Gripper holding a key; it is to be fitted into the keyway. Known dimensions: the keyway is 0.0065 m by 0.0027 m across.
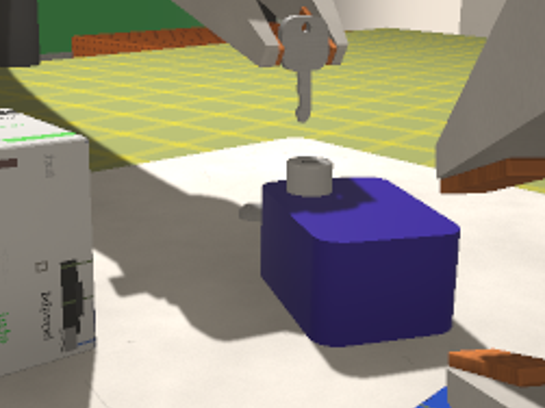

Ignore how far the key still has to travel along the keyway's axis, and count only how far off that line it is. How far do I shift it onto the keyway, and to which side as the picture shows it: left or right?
3 mm to the right

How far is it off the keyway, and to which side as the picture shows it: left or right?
3 mm to the left

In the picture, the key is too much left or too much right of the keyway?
Too much left
